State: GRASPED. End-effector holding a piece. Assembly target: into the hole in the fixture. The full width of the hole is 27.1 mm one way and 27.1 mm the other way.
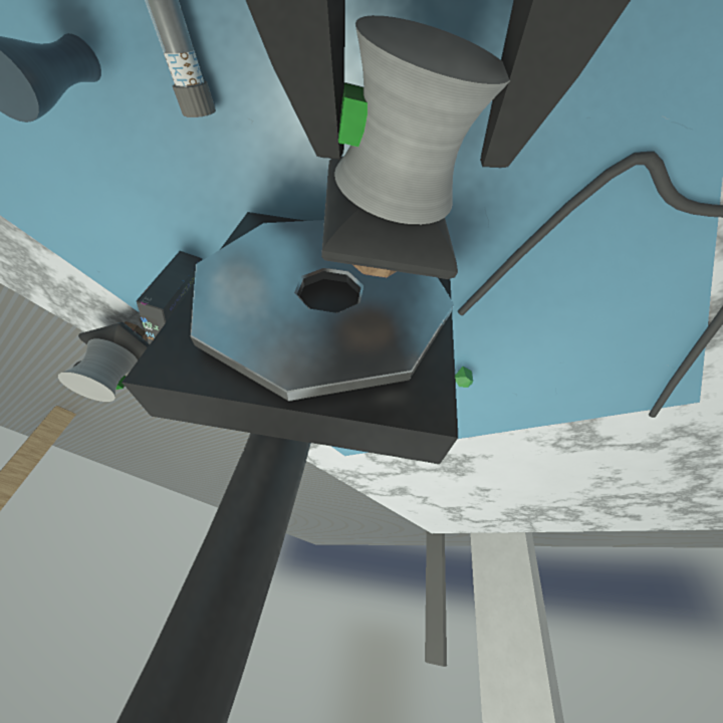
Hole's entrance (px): [329, 289]
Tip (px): [374, 256]
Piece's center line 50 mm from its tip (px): [415, 117]
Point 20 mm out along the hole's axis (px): [330, 249]
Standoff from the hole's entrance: 17 mm
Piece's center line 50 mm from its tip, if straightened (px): [393, 108]
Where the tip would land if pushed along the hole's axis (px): [369, 290]

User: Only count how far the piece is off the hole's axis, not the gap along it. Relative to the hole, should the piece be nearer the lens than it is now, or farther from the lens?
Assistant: Nearer

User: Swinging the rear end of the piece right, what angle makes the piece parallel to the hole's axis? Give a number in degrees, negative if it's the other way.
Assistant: -7

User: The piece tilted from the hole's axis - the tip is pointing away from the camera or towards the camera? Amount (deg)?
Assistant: Away, 5°

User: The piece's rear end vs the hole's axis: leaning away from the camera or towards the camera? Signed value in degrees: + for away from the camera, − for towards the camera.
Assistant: -5
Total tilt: 9°
